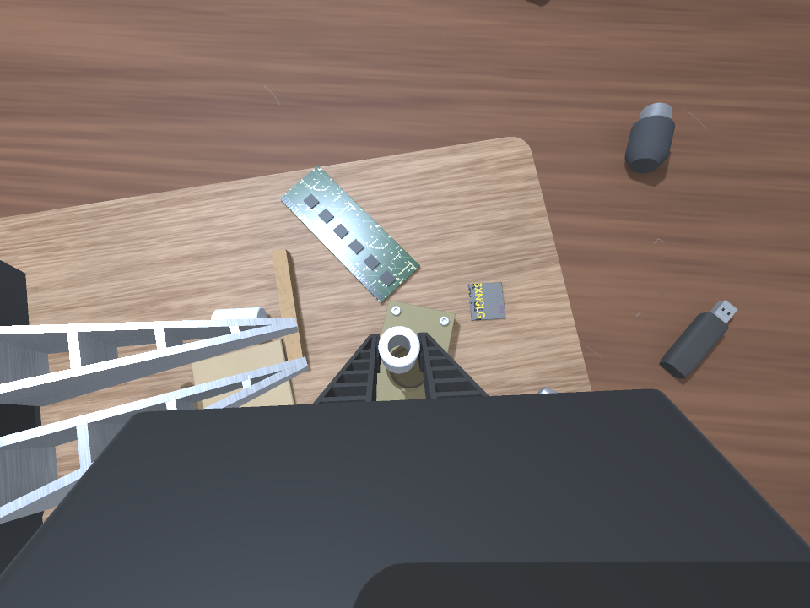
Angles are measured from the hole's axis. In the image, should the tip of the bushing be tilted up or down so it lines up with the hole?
up
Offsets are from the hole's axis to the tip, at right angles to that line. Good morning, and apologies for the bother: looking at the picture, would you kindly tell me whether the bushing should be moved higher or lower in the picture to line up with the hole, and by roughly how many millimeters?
Lower, by 5.2 mm
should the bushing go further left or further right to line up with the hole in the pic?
further right
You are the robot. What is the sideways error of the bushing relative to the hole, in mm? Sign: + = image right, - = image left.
-4.8 mm
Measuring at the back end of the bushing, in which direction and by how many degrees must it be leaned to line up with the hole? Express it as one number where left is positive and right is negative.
+3°
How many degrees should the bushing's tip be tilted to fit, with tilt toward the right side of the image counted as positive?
3°
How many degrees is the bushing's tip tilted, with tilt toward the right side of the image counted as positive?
-3°
